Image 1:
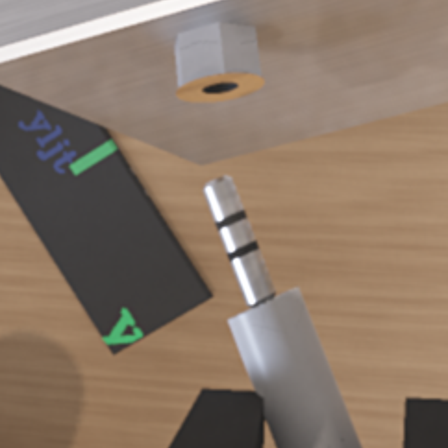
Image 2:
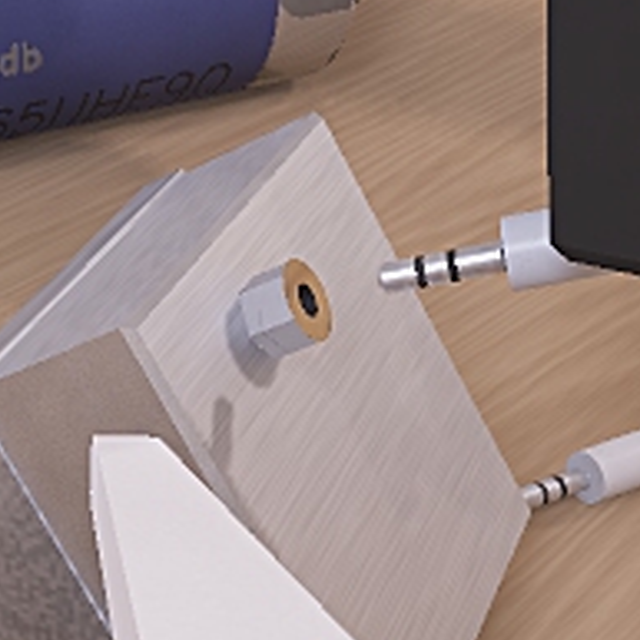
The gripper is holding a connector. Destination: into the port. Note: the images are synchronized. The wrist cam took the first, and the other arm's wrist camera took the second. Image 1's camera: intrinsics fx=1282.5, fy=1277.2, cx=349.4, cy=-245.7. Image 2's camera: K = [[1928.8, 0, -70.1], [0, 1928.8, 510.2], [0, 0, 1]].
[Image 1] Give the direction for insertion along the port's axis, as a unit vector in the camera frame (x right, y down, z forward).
[-0.16, -0.84, 0.51]

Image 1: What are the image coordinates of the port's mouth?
(220, 87)

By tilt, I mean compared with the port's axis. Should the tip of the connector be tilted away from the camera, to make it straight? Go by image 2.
Yes

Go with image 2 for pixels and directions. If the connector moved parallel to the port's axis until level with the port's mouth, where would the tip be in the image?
(304, 310)

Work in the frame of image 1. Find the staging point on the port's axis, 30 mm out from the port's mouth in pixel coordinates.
(252, 369)

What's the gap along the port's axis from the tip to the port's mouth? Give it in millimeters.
10 mm

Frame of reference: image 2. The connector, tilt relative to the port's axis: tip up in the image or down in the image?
Up

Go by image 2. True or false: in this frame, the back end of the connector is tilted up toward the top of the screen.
False

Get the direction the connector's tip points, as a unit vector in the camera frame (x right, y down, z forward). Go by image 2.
[-0.91, 0.15, 0.39]

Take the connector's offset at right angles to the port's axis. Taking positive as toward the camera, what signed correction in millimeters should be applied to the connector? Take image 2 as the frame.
-2 mm

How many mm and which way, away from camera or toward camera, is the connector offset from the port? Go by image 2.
2 mm toward the camera.

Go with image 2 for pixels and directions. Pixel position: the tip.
(380, 280)

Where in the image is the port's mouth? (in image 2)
(307, 300)

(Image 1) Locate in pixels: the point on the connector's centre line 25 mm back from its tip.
(303, 405)

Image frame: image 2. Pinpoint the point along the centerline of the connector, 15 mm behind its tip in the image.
(517, 253)

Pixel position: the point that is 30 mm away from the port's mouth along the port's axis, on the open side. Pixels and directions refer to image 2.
(548, 202)

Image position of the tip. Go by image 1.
(215, 179)

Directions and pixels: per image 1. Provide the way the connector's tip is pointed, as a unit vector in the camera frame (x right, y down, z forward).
[-0.40, -0.86, 0.31]

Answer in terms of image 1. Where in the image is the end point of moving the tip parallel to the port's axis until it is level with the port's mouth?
(206, 92)

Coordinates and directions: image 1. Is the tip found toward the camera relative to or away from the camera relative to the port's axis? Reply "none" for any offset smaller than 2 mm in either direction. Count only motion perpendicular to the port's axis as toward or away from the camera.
none

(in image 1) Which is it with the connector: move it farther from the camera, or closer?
Move it closer to the camera, 1 mm.

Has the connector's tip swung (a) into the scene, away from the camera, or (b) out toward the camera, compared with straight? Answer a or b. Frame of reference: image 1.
b

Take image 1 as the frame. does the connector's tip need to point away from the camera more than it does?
yes
